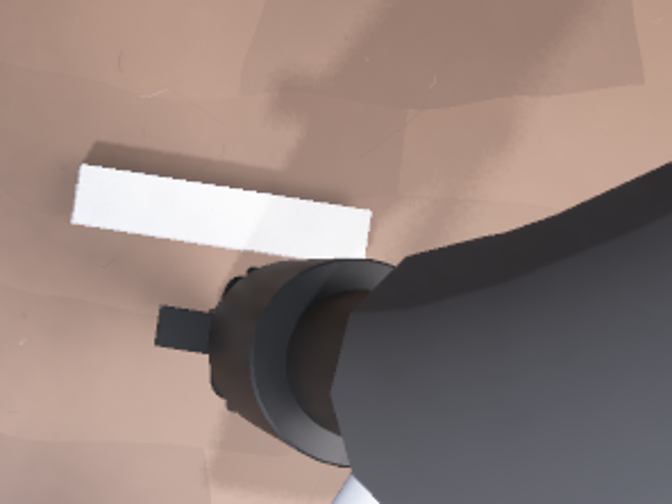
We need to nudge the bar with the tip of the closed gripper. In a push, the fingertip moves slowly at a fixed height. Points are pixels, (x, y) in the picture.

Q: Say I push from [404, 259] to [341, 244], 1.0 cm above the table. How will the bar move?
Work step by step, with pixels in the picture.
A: In the picture, it goes mostly left.
The center of mass is at [218, 216].
The push's line passes through the center of mass.
Pushing left, through the center of mass, slides it with almost no turn.
Answer: It slides along with almost no turn.
